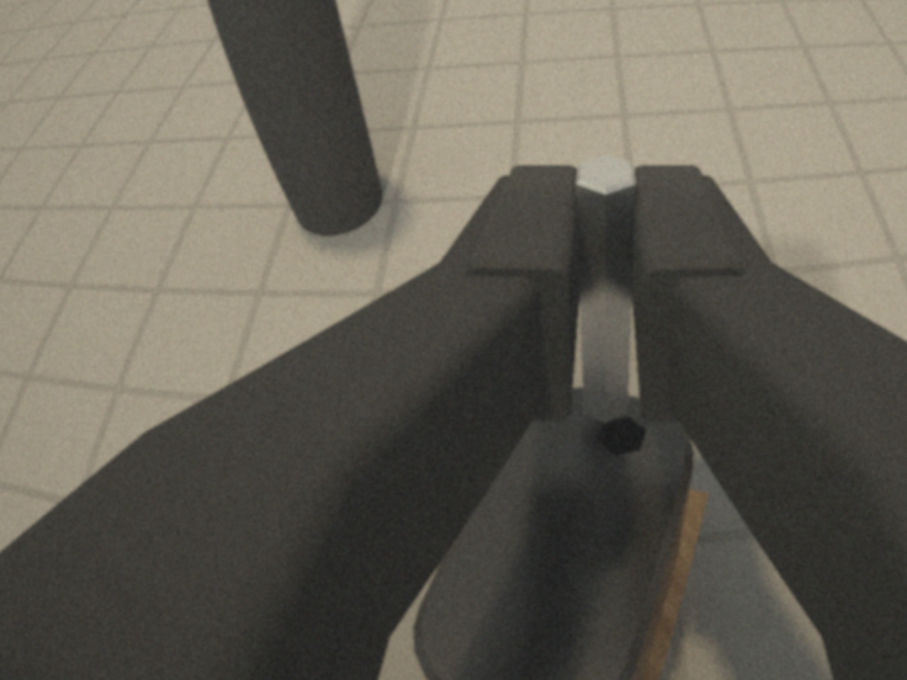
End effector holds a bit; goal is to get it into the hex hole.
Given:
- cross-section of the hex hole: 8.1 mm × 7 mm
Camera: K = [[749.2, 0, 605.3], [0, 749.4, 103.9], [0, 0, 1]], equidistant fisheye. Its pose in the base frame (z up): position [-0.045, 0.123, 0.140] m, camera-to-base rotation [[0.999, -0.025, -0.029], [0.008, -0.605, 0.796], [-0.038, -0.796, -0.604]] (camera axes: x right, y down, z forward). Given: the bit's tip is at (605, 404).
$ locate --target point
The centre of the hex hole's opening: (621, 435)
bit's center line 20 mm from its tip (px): (605, 317)
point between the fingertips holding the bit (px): (605, 226)
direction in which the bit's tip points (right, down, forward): [0.00, 0.86, 0.50]
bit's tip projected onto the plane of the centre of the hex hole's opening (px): (605, 420)
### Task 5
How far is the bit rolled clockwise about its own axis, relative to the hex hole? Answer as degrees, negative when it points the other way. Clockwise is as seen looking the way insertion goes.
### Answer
-16
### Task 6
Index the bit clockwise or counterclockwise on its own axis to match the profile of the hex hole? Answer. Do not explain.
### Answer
clockwise
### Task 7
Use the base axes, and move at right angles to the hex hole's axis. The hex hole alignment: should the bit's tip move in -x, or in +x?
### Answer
+x
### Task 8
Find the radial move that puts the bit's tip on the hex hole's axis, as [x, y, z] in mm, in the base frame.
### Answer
[2.6, -3.0, 0.3]
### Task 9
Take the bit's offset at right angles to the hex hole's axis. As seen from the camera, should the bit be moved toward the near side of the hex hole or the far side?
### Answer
near
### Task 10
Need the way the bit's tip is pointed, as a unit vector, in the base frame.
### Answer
[-0.04, -0.12, -0.99]
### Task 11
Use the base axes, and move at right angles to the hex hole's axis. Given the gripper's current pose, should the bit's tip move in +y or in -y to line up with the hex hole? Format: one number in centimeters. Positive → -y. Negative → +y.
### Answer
0.30
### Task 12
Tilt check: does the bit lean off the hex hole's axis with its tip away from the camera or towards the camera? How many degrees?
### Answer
1° away
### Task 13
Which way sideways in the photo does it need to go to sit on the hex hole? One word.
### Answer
right
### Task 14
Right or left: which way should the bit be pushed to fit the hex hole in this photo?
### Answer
It should be pushed to the right.
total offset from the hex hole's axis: 0.39 cm
